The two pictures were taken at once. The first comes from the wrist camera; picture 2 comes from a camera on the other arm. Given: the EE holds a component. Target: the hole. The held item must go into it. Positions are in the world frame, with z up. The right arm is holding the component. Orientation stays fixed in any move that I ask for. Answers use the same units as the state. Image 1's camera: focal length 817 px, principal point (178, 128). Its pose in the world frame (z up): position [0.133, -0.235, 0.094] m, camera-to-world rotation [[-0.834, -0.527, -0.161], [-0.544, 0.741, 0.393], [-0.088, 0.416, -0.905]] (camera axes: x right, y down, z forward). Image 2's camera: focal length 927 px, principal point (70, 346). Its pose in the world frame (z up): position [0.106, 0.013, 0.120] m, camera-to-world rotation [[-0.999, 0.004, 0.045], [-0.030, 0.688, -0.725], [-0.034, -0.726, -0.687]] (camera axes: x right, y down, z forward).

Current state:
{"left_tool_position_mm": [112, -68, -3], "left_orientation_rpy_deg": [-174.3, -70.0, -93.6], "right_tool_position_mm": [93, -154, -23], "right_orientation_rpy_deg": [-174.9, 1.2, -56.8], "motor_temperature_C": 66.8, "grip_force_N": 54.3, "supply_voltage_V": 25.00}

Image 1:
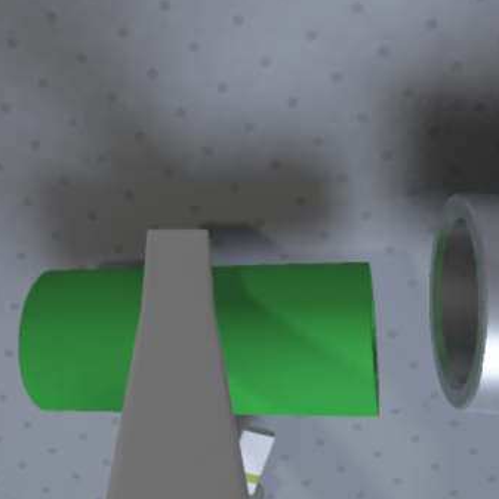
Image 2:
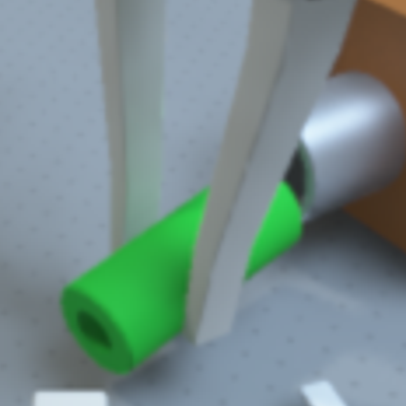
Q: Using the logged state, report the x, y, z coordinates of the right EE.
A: [93, -154, -23]
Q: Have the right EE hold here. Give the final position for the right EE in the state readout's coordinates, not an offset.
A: [93, -154, -23]
